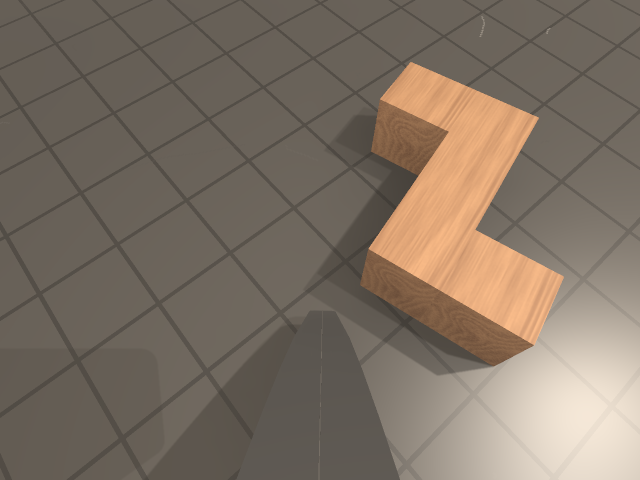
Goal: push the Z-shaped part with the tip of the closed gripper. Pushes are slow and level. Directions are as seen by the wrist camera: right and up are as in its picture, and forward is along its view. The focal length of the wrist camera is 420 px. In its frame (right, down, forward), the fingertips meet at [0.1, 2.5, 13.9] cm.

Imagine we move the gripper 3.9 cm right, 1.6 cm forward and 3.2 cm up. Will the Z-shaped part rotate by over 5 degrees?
No.

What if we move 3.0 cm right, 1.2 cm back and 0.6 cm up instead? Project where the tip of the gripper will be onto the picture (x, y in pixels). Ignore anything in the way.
[422, 305]
